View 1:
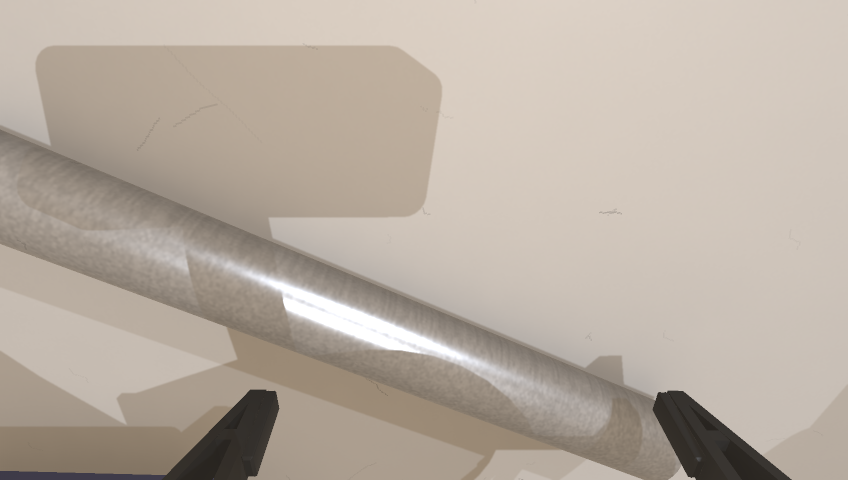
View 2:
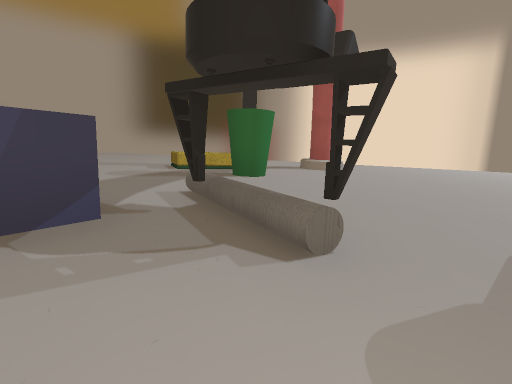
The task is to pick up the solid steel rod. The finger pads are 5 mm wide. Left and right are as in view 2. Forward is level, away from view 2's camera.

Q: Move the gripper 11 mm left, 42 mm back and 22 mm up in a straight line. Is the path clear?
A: Yes.
